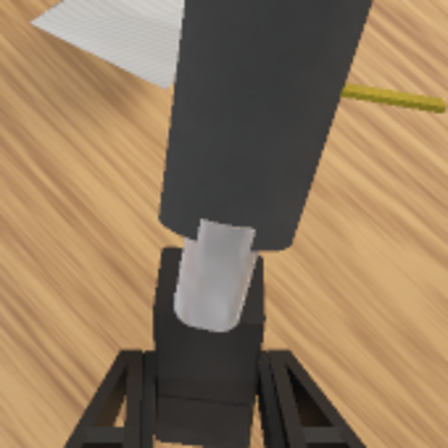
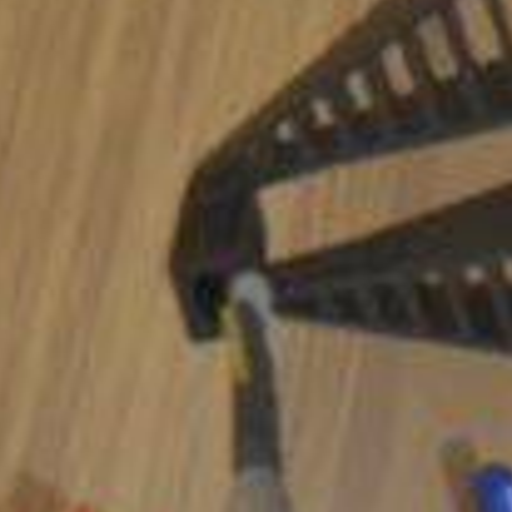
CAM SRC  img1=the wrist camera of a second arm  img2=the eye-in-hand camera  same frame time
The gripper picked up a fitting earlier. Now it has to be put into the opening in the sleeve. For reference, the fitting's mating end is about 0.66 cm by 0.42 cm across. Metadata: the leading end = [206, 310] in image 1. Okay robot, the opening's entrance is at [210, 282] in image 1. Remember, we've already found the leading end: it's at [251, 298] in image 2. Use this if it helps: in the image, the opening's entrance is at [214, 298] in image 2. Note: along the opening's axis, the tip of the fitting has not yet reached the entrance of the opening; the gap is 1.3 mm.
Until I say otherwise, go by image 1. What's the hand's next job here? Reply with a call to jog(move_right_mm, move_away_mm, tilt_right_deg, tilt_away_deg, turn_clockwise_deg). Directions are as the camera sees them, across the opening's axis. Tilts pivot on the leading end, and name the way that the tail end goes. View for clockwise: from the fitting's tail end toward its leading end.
jog(0.2, 4.5, -6, 6, -3)
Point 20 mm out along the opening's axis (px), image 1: [218, 132]
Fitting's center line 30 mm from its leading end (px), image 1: [260, 71]
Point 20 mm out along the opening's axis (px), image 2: [197, 402]
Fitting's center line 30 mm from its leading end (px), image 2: [257, 440]
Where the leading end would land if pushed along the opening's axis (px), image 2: [251, 292]
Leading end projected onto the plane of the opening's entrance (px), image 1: [206, 319]
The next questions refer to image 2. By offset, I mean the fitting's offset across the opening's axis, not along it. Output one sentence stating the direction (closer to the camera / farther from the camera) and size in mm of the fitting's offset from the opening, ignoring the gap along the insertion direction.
The fitting is 1 mm closer to the camera.
